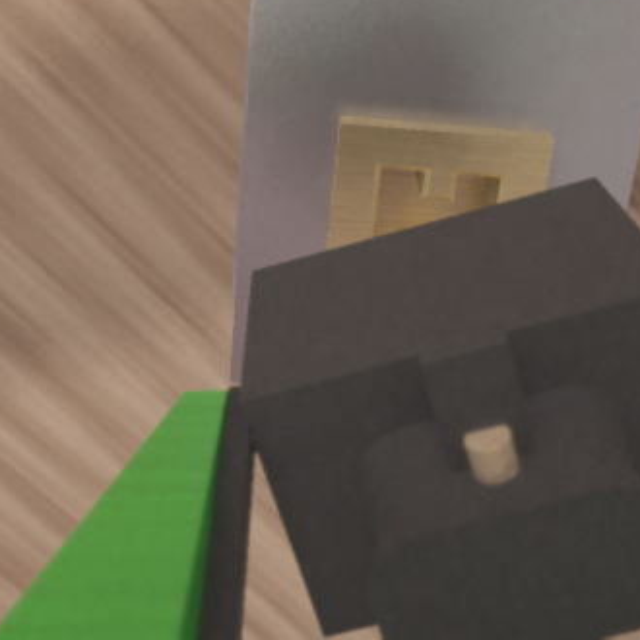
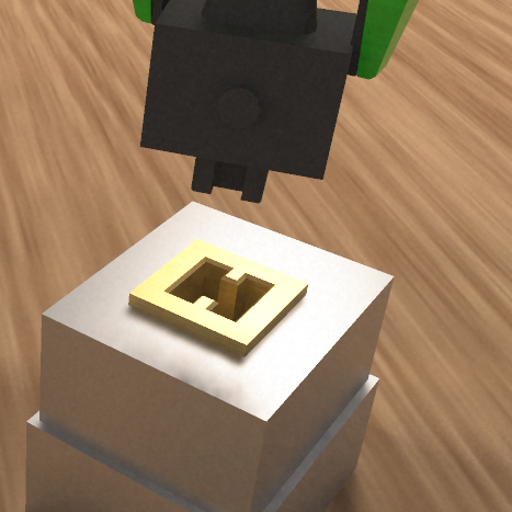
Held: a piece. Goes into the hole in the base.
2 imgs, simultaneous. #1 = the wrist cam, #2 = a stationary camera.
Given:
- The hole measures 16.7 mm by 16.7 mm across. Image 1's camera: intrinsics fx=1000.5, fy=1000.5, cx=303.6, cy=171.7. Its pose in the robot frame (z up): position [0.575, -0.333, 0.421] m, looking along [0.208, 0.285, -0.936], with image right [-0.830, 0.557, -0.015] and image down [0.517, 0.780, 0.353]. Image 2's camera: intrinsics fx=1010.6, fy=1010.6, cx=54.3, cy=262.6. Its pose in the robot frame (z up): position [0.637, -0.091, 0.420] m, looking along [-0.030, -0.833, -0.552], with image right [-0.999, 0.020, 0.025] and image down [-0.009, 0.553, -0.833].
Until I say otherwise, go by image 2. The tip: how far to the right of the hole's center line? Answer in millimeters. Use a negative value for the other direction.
-1
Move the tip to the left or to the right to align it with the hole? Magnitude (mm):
right, 1 mm
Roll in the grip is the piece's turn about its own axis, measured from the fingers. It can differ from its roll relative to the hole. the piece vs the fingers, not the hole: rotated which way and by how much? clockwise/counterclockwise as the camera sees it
counterclockwise, 16.4°
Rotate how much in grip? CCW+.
-16.4°
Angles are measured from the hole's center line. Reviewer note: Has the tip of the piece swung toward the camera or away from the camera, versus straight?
The tip has swung 1.6° toward the camera.
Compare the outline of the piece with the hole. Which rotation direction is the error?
Counterclockwise
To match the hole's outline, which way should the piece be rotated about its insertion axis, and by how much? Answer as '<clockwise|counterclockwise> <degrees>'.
clockwise 21.2
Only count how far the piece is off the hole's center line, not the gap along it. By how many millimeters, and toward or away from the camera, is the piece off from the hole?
4 mm away from the camera.
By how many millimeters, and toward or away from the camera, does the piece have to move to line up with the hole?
4 mm toward the camera.
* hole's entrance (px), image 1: (433,230)
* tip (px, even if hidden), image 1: (436,286)
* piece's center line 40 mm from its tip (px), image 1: (504,501)
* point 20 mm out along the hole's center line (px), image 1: (451,296)
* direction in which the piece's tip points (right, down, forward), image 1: [-0.01, -0.32, 0.95]
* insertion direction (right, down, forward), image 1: [0.01, -0.35, 0.94]
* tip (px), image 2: (230,182)
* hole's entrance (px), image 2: (220,287)
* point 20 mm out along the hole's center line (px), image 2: (230,210)
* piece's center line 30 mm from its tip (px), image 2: (253,48)
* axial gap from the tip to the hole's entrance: 24 mm
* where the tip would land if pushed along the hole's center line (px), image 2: (217,276)
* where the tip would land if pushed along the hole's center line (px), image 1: (417,205)
